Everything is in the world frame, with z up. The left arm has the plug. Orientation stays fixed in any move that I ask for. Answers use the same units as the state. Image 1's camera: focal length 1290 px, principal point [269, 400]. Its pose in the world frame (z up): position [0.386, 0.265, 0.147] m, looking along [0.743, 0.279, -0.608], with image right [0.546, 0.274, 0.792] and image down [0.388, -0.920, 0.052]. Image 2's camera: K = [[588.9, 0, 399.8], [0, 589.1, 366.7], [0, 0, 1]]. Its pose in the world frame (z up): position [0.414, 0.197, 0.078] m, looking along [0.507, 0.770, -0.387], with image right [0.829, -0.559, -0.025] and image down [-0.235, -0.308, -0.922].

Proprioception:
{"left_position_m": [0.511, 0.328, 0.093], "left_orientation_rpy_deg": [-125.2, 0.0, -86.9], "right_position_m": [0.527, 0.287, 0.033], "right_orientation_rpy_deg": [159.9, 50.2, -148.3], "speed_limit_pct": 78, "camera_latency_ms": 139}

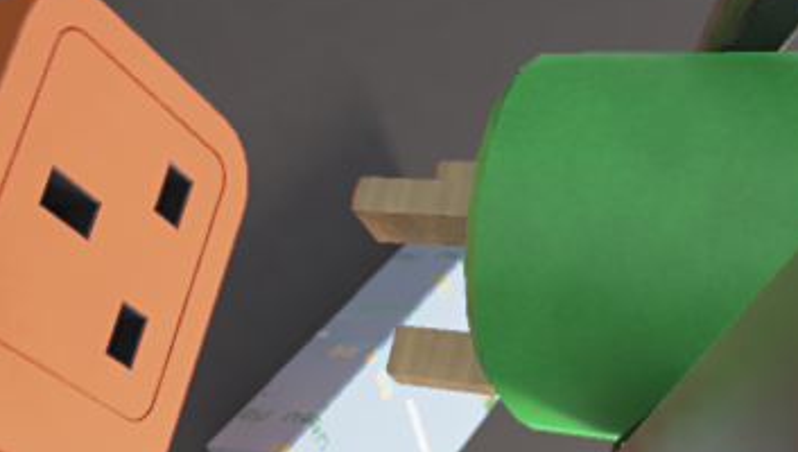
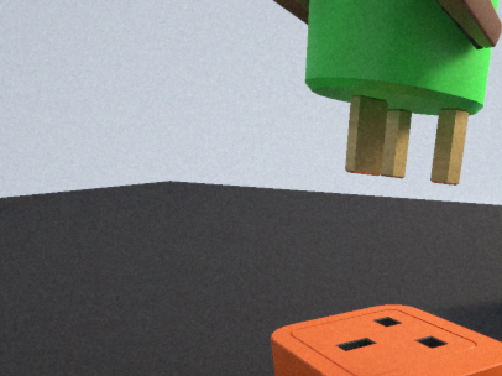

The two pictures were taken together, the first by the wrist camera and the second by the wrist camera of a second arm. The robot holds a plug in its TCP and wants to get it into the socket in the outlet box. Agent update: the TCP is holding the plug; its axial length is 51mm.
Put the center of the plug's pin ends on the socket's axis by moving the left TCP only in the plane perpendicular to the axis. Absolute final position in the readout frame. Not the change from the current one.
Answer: [0.507, 0.328, 0.093]

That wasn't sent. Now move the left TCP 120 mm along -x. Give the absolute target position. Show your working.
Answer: Now at [0.511, 0.328, 0.093]
Move by [-0.120, 0.000, 0.000]
x: 0.511 - 0.120 = 0.391
y: 0.328 + 0.000 = 0.328
z: 0.093 + 0.000 = 0.093
Final answer: [0.391, 0.328, 0.093]
